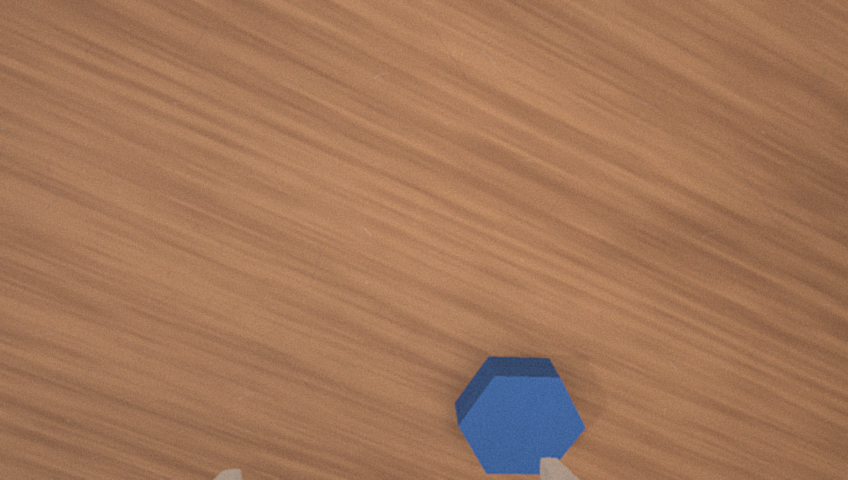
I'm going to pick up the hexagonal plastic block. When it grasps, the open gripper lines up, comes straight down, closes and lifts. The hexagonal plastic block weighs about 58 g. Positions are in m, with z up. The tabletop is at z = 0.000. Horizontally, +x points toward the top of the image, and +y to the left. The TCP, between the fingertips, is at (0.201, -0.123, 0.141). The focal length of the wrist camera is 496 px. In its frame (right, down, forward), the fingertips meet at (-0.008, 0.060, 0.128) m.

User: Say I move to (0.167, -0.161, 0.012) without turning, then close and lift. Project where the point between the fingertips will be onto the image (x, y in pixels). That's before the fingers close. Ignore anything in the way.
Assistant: (473, 354)

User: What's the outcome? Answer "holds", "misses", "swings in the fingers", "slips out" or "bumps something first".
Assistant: misses

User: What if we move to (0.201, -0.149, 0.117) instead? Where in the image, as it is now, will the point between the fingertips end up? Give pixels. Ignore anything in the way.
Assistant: (480, 414)
